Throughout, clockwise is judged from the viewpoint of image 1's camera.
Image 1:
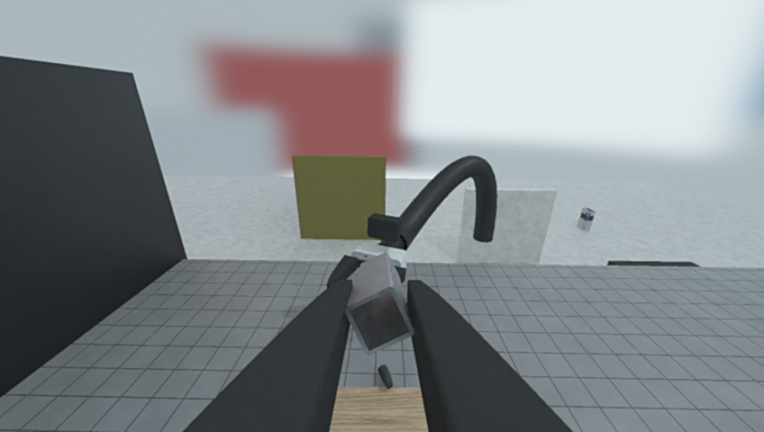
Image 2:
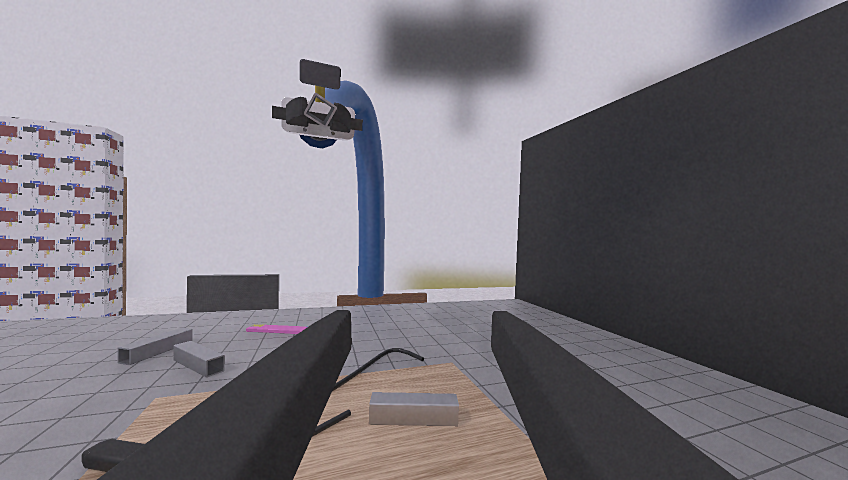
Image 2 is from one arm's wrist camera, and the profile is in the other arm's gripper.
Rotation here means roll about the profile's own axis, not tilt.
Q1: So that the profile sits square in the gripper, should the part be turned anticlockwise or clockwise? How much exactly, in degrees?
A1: Clockwise, 25.9°

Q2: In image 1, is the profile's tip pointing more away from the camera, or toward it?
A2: Away

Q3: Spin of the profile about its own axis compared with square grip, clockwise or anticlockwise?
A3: Anticlockwise
